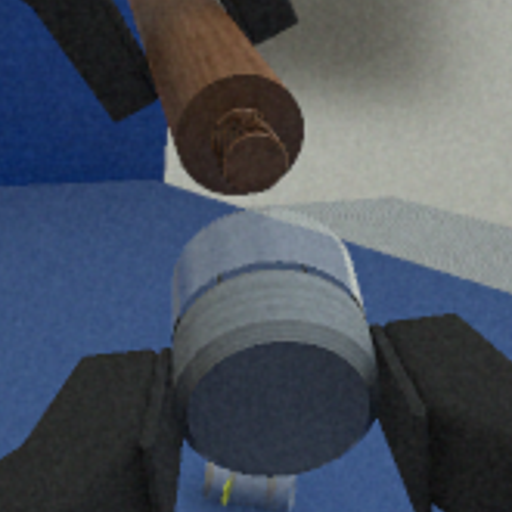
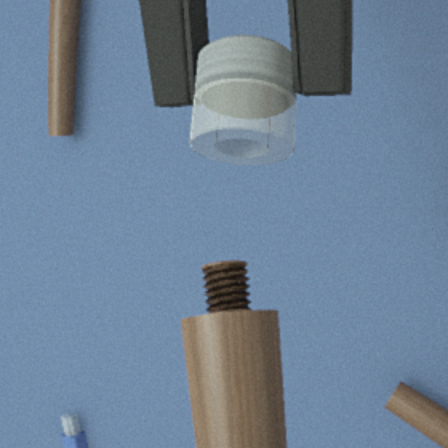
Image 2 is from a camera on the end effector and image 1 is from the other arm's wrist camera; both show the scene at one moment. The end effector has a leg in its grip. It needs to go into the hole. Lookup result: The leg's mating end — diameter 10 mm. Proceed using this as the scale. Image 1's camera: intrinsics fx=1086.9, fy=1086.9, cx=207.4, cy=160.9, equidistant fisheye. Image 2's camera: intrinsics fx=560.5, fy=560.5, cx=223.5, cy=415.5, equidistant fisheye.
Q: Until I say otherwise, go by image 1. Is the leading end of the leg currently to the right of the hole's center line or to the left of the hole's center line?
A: right

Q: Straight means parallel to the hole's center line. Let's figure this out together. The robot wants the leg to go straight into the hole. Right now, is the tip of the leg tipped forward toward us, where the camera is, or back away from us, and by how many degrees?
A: Forward toward us, 4 degrees.

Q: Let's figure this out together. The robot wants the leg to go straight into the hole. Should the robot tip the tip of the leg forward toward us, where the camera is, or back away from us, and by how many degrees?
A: Back away from us, 4 degrees.

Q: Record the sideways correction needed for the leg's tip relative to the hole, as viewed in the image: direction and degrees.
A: Left, 9°

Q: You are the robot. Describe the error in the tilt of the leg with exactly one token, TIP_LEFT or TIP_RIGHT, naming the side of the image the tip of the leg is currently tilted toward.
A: TIP_RIGHT

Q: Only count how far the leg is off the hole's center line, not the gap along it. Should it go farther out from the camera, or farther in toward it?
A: Farther out from the camera, 2.3 mm.

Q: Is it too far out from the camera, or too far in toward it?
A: Too far in toward the camera, 2.3 mm.
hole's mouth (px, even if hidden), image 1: (263, 284)
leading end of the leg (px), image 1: (255, 164)
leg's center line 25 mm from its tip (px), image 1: (223, 104)
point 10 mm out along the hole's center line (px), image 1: (257, 241)
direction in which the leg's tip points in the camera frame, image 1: [0.17, 0.40, -0.90]
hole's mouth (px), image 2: (241, 148)
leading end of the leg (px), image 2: (224, 264)
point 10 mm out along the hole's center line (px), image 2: (238, 190)
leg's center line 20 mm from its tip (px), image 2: (233, 359)
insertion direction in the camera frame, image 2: [0.07, -0.99, -0.11]
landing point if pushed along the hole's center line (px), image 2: (233, 144)
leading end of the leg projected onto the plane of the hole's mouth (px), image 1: (270, 268)

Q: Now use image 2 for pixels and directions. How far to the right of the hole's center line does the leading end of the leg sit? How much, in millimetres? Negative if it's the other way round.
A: -1.9
